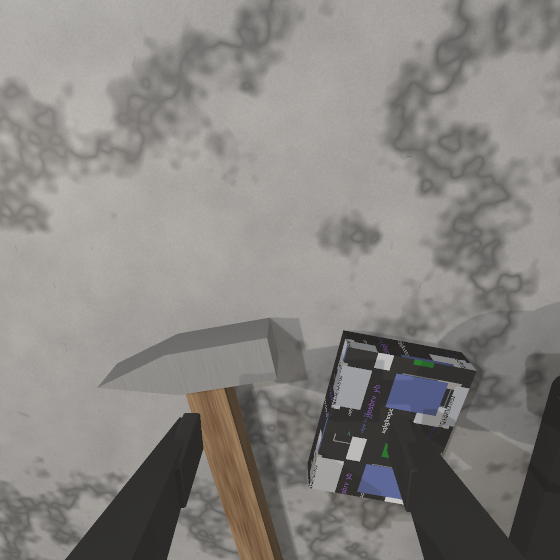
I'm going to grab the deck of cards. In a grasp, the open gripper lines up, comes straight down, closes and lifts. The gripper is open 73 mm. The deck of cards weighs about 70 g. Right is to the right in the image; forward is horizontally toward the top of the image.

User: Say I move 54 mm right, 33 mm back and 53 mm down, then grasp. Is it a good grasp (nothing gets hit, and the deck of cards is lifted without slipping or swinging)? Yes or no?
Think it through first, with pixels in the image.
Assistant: Open fingertips: (325, 416) and (460, 417)
Their height above the table: -3 mm
Way in: a finger hits the deck of cards at (317, 455).
Answer: No

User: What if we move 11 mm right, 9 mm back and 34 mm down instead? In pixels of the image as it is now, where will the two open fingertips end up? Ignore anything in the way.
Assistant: (242, 398) and (394, 400)

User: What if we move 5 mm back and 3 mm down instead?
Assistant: (204, 435) and (385, 437)

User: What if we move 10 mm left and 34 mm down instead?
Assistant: (197, 381) and (350, 382)

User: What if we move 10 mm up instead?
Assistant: (196, 450) and (394, 452)

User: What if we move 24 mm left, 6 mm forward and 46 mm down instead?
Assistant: (174, 357) and (318, 357)

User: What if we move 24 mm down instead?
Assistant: (213, 395) and (376, 396)
